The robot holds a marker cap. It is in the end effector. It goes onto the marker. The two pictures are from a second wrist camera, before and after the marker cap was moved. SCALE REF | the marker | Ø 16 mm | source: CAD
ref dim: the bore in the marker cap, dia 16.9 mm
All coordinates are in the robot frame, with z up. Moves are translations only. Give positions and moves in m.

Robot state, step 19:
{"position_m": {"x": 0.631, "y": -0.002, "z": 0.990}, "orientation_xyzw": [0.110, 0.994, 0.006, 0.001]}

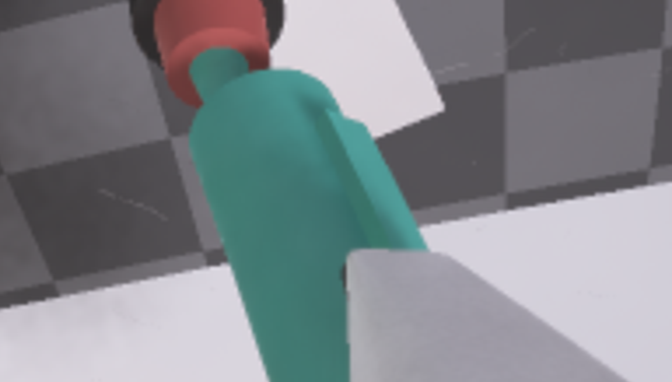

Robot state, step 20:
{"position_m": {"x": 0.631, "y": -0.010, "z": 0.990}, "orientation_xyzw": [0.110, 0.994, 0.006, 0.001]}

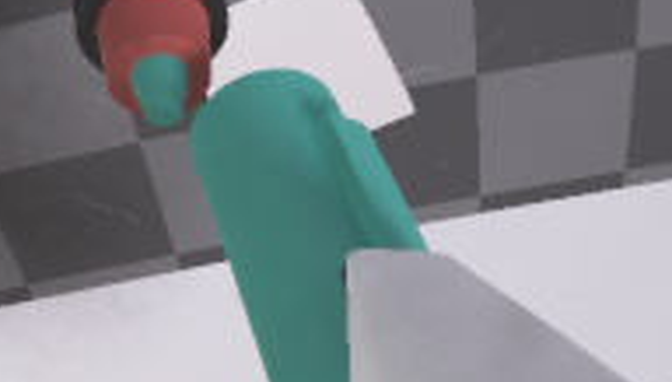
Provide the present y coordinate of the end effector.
-0.010

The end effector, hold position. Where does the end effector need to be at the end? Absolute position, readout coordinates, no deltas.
{"x": 0.631, "y": -0.010, "z": 0.990}

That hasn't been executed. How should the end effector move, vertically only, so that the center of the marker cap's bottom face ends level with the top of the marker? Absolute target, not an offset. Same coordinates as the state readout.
{"x": 0.631, "y": -0.010, "z": 0.987}
